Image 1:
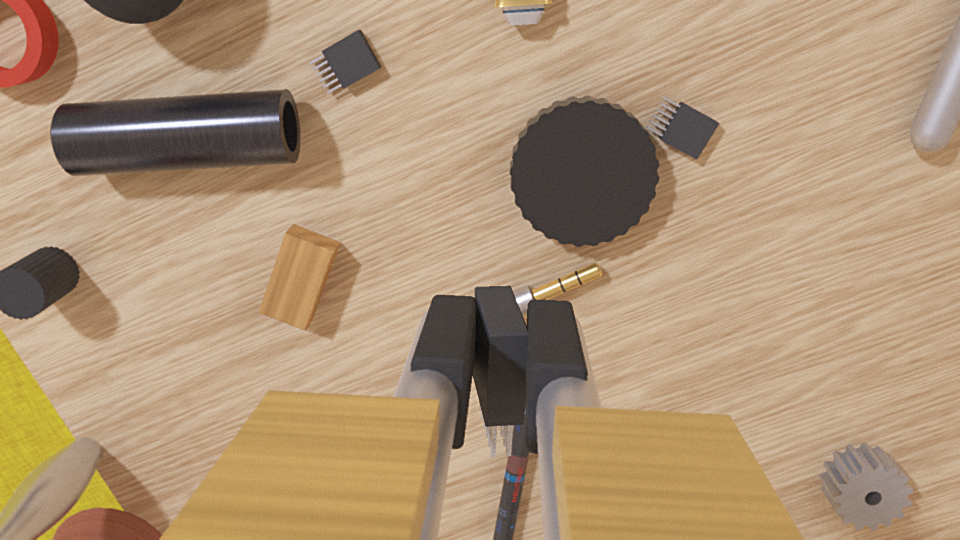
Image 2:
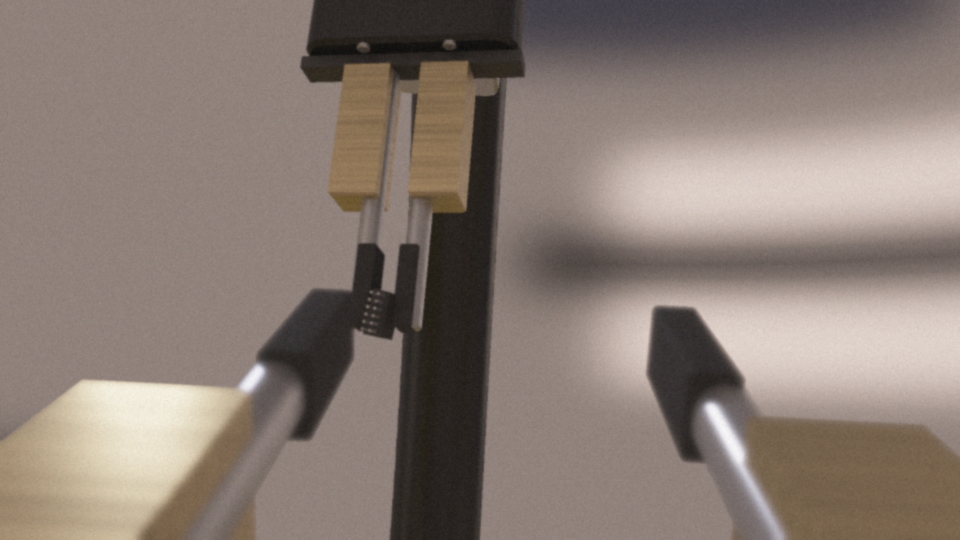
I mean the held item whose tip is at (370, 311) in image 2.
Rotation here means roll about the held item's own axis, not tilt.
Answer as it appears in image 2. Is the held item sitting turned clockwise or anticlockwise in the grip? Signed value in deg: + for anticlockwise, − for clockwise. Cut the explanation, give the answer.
-11

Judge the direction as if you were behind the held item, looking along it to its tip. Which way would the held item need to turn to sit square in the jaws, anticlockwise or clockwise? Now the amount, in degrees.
Clockwise, 11 degrees

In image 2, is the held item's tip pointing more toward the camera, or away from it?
Toward

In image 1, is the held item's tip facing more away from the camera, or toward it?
Away

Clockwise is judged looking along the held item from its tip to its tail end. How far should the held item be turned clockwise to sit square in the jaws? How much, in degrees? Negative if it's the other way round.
-11

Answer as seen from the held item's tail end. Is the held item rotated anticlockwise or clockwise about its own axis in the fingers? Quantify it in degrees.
Anticlockwise, 11 degrees
